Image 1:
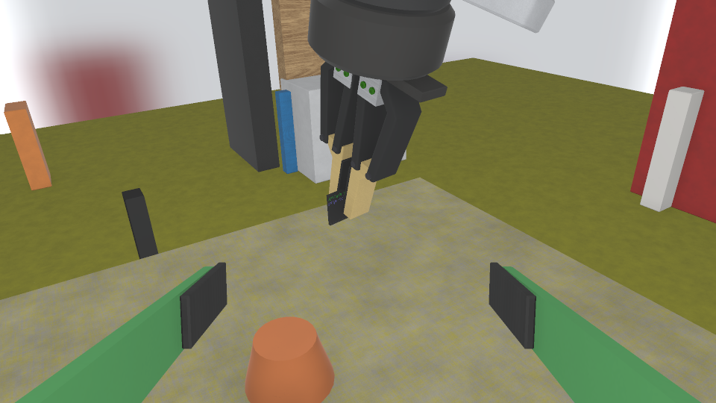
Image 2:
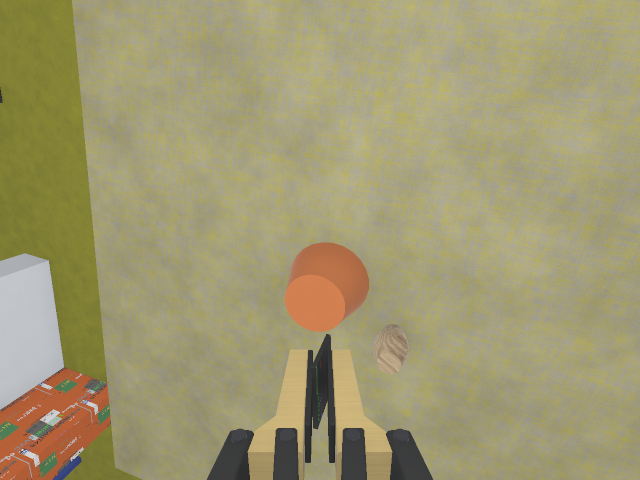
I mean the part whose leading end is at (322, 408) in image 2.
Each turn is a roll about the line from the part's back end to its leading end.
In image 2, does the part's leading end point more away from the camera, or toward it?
Away
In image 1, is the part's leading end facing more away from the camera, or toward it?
Toward
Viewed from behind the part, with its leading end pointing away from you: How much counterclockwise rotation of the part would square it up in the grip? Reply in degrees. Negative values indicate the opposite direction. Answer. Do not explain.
15.9
